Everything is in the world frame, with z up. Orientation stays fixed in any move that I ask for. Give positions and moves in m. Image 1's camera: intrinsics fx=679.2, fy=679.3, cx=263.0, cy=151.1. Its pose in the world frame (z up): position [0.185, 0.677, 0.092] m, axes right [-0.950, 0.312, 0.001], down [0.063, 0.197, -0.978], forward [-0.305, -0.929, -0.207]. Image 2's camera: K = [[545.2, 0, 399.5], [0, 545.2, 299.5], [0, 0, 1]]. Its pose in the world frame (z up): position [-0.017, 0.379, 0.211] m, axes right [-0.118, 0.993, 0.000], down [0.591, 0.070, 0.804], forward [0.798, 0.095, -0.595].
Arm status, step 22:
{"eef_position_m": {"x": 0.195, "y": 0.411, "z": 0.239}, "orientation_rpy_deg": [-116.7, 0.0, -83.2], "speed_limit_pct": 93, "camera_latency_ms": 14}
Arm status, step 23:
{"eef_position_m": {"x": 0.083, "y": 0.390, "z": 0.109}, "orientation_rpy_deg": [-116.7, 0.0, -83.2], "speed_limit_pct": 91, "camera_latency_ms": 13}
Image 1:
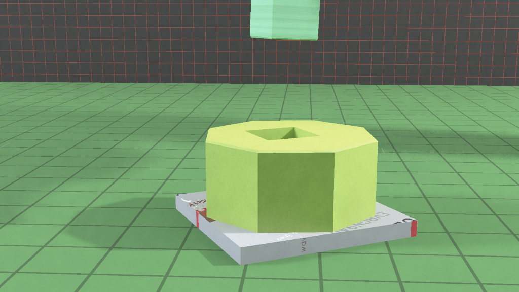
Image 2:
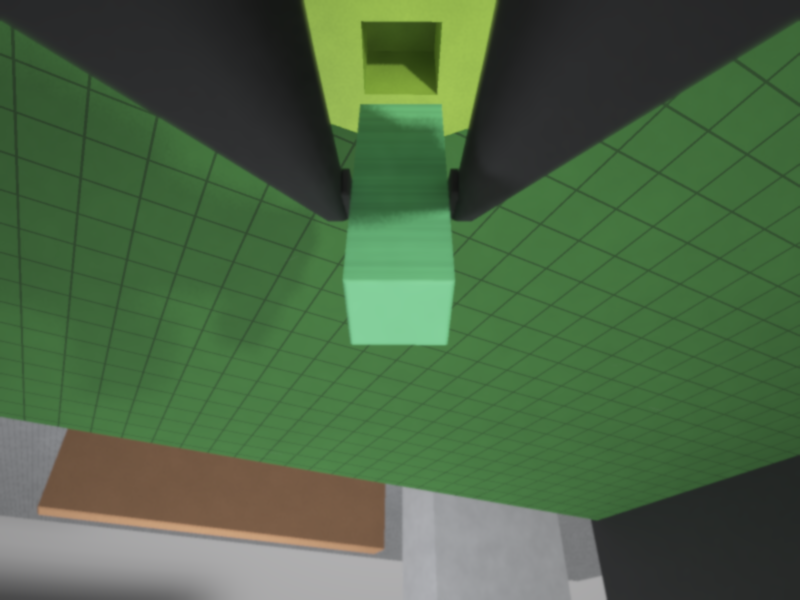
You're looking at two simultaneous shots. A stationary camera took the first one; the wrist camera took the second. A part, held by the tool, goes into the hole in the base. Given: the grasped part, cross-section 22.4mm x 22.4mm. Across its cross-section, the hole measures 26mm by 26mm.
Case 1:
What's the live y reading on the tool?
0.390 m
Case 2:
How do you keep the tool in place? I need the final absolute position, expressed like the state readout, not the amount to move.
{"x": 0.083, "y": 0.390, "z": 0.109}
